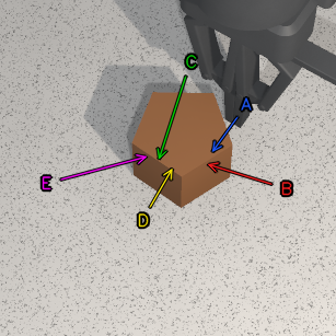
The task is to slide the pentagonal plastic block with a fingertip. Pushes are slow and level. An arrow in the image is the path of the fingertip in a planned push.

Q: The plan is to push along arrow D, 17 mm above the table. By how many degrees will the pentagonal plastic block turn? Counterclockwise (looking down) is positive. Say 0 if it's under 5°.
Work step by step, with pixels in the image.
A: The push goes from (150, 207) to (171, 169).
In the image, it goes mostly up.
The center of mass is at (182, 146).
The push's line passes through the center of mass.
Pushing up, through the center of mass, slides it with almost no turn.
Answer: 0
